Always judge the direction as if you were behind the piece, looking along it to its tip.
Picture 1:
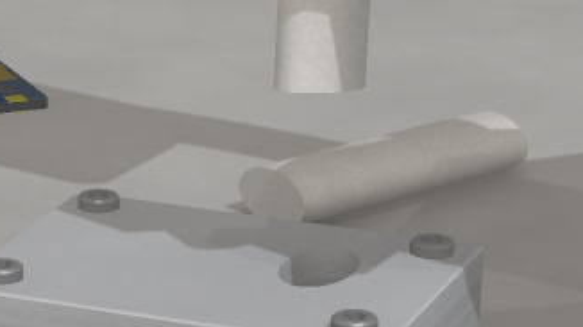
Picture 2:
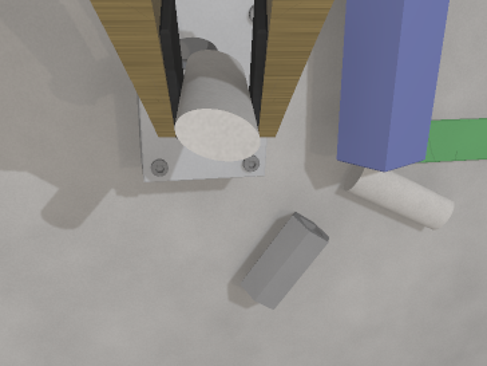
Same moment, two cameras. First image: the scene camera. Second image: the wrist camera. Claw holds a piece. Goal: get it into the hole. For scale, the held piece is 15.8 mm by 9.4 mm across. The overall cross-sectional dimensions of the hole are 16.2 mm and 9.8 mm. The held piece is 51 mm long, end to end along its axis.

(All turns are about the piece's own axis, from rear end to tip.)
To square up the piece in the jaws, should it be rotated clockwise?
No
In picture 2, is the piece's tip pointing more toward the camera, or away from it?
Away
